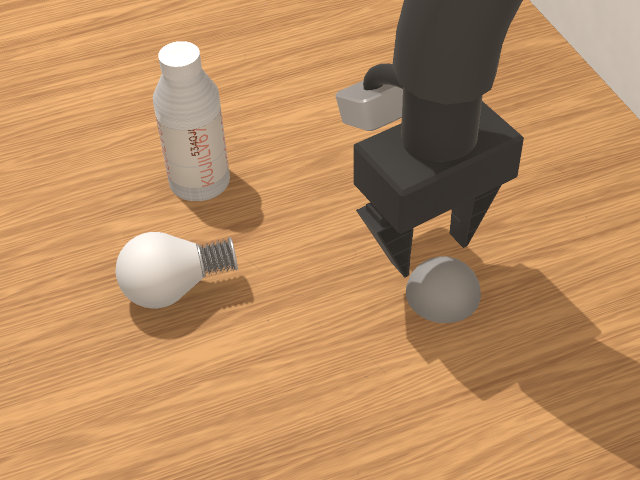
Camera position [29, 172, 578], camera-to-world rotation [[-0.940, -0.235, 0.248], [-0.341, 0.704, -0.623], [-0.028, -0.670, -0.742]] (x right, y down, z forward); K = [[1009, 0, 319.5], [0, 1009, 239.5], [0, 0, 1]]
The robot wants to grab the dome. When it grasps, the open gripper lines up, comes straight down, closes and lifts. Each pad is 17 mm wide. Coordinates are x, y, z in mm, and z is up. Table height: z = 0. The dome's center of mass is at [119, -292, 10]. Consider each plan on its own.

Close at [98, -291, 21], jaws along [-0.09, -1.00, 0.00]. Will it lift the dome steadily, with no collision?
No.

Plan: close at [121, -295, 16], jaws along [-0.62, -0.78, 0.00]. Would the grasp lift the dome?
No.
